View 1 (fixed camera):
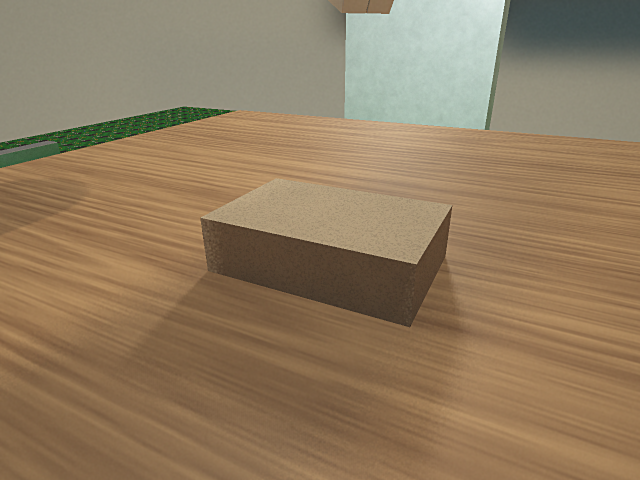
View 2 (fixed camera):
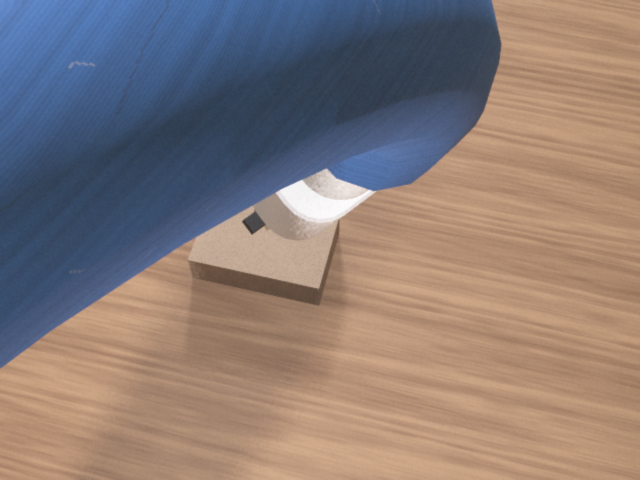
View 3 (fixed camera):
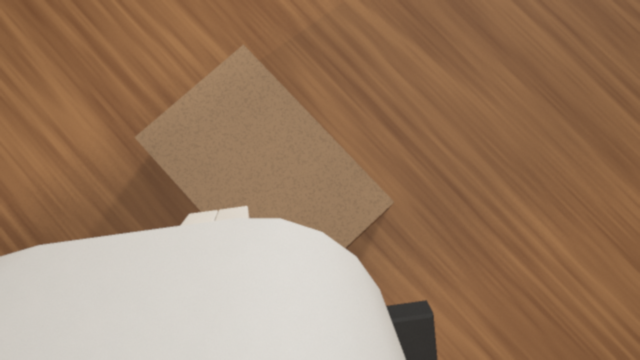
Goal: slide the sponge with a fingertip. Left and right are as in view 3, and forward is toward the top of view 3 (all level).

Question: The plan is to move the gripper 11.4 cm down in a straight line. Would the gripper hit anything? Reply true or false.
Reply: true
